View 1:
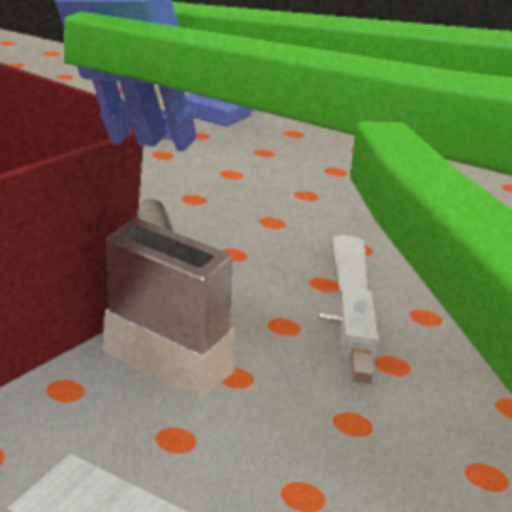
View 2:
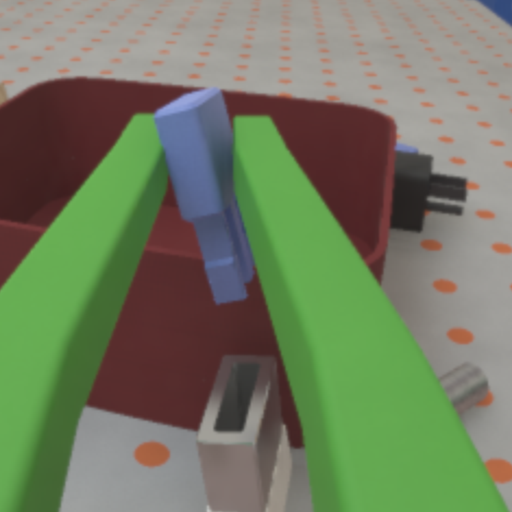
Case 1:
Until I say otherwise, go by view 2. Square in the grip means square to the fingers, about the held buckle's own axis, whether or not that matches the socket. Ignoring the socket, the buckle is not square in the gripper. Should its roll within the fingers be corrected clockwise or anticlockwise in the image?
Anticlockwise
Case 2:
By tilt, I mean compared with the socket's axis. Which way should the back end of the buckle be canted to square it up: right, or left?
It should be canted right.
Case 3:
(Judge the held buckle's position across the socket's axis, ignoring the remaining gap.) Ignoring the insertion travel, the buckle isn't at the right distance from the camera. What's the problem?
It's too far from the camera.
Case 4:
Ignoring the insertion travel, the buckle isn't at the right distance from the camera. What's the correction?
Bring it closer to the camera.
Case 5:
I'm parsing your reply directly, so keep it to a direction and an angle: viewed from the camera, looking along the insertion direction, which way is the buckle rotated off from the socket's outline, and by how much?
counterclockwise 3.1°
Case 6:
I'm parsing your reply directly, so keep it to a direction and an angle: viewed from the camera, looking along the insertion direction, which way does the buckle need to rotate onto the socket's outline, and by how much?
clockwise 3.1°
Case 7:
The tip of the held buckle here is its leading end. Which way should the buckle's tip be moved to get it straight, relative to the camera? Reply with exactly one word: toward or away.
away
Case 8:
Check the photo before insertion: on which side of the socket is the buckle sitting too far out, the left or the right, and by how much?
The right, 3.9 mm
